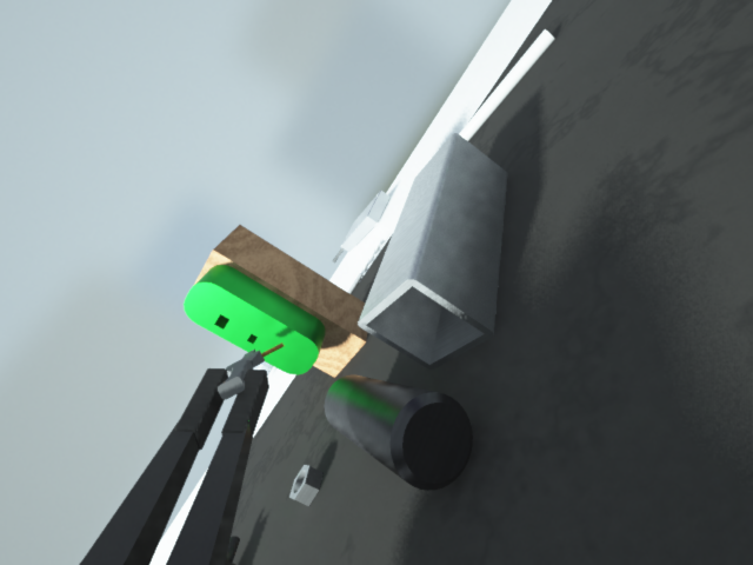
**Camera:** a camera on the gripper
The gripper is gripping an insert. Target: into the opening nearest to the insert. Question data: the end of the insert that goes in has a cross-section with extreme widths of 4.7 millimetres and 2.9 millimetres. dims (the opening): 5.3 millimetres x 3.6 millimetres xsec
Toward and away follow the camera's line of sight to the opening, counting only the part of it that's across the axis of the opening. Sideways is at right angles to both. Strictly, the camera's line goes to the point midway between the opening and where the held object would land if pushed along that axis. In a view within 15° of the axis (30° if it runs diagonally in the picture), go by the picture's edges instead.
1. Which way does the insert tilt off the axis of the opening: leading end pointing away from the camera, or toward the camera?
Away
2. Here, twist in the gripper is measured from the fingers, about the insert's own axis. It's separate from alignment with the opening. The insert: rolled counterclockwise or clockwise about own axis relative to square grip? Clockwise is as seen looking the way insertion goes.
Counterclockwise
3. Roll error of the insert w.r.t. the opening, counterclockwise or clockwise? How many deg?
Unclear from this view: somewhere between 60 degrees clockwise and 23 degrees clockwise. I'd look again from closer, or from another side.
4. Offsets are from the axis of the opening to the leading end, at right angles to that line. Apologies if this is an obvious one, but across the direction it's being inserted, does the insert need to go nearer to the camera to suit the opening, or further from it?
further
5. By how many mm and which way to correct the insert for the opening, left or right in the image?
3.1 mm left
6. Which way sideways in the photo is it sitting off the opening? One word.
right
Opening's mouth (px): [252, 338]
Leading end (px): [251, 354]
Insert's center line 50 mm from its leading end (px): [238, 376]
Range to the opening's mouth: 20.2 cm
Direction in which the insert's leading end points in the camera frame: [-0.22, 0.03, 0.98]
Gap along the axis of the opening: 11.4 mm
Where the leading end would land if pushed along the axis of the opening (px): [259, 339]
